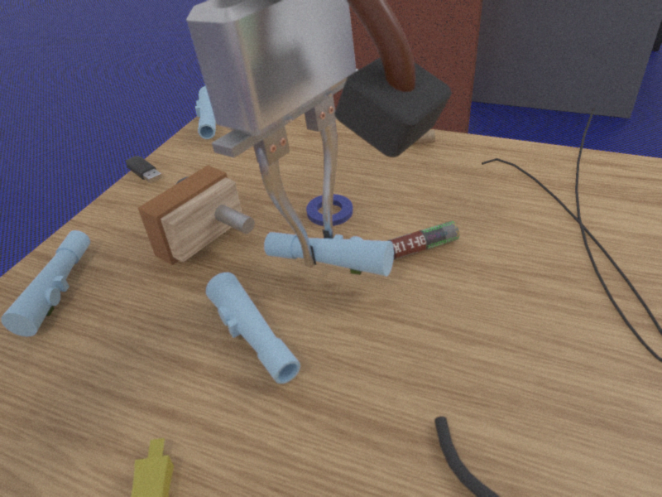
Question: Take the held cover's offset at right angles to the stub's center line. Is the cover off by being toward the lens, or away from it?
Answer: Away from the lens, 4 mm.
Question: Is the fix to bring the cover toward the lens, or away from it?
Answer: Toward the lens, 4 mm.
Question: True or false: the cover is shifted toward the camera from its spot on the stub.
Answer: False
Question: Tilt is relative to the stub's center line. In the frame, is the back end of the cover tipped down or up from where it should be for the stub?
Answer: up
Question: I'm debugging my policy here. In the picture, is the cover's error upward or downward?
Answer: Downward
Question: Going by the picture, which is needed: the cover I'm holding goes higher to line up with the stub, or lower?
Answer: higher
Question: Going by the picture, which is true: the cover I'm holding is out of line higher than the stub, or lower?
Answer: lower
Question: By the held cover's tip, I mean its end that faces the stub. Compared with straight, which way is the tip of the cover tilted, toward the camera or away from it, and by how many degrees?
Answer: Toward the camera, 6°
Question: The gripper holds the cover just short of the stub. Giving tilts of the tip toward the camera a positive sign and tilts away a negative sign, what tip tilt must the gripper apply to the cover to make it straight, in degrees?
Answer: -6°
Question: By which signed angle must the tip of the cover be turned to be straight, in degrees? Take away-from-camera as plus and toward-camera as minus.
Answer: +6°
